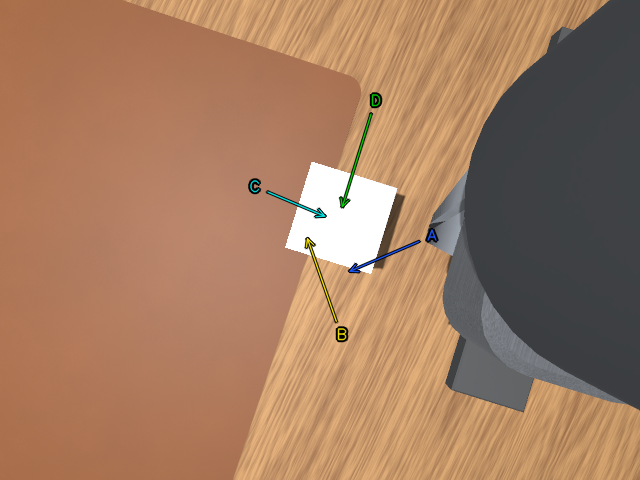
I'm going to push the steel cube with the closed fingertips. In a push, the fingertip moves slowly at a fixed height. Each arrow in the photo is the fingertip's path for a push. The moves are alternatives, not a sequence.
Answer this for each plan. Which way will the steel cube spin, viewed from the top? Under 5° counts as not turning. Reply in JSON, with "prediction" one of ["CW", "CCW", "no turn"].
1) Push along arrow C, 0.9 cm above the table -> {"prediction": "no turn"}
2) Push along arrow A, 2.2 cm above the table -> {"prediction": "CW"}
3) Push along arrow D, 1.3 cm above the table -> {"prediction": "no turn"}
